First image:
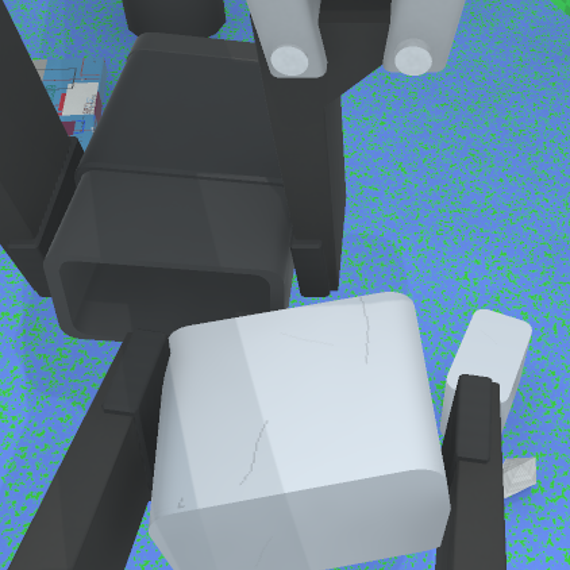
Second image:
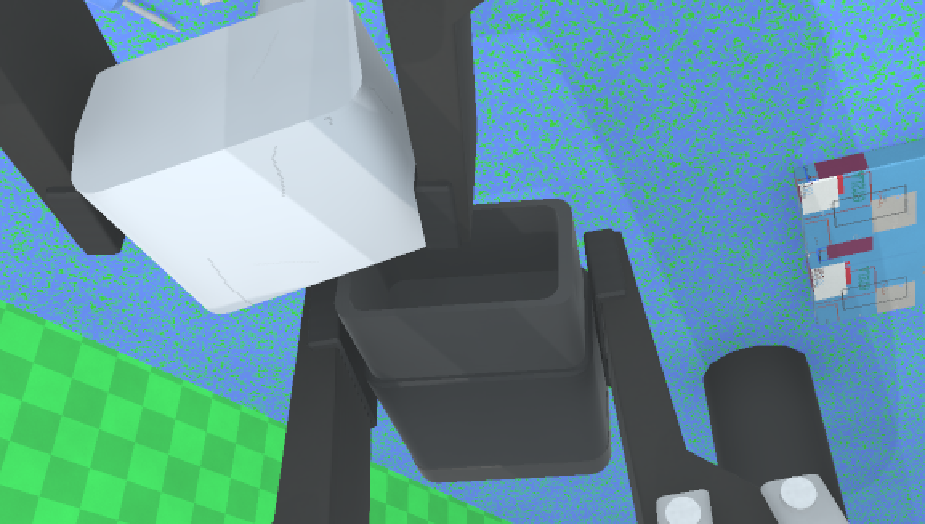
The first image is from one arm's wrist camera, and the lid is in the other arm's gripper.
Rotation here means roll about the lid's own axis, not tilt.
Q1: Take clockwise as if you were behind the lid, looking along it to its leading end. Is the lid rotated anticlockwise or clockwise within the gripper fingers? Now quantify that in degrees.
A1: 13° anticlockwise
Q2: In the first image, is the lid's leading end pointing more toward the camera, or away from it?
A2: Away
